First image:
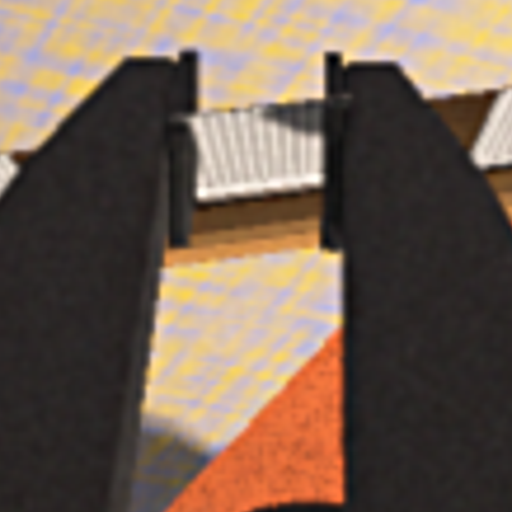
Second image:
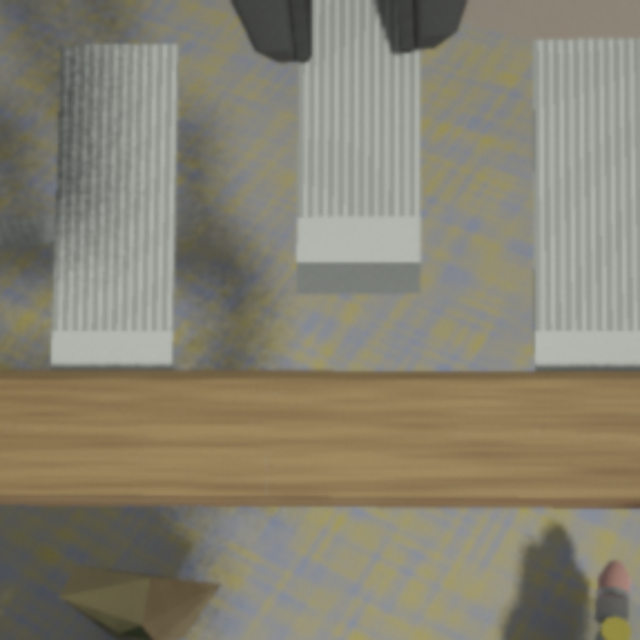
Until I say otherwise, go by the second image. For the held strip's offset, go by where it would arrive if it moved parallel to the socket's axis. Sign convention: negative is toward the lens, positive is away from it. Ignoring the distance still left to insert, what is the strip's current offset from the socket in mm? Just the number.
-1.5
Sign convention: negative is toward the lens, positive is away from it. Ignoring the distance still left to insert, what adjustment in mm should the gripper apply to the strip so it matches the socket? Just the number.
1.5
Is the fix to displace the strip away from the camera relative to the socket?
Yes
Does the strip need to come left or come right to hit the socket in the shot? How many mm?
Left, 0.7 mm
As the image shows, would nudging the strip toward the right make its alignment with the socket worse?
Yes
